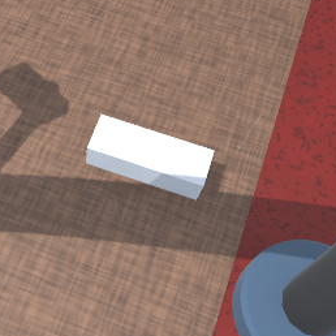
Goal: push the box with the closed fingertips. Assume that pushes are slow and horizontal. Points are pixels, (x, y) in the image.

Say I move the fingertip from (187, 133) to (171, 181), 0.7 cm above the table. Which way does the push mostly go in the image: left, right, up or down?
down

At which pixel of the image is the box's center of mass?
(148, 157)

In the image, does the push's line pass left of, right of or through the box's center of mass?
Right of it

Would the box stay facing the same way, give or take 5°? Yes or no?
No
